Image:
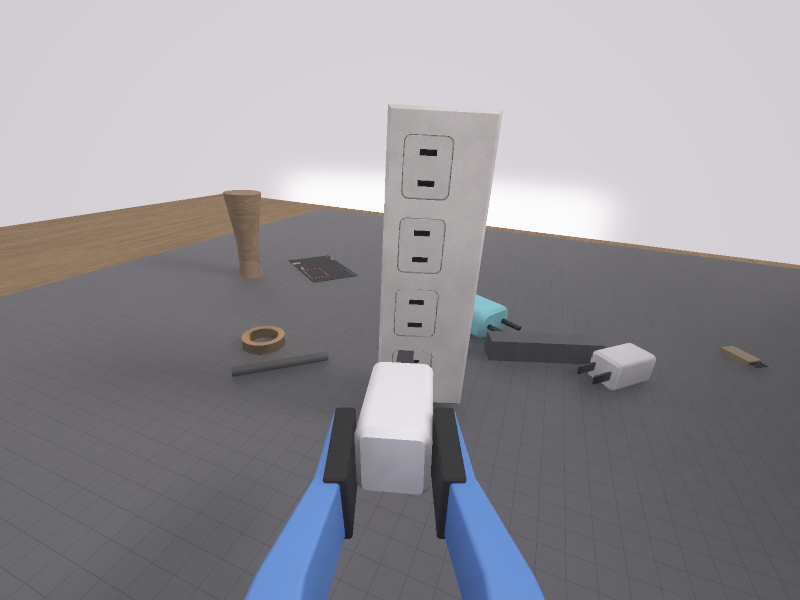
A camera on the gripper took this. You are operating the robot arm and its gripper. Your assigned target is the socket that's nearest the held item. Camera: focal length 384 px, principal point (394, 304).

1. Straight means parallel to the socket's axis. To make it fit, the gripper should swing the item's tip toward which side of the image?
Left

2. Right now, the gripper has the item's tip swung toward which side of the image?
Right

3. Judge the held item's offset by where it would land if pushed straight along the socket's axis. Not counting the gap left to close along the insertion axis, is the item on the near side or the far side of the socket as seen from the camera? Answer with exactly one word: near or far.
far

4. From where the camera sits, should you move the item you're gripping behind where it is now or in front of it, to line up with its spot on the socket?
In front

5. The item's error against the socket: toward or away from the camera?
Away

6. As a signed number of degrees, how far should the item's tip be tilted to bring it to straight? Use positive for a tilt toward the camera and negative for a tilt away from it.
+2°

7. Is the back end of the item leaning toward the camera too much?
Yes

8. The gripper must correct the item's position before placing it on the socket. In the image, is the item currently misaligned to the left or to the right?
To the left

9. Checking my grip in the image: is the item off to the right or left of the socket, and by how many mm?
Left, 5.6 mm
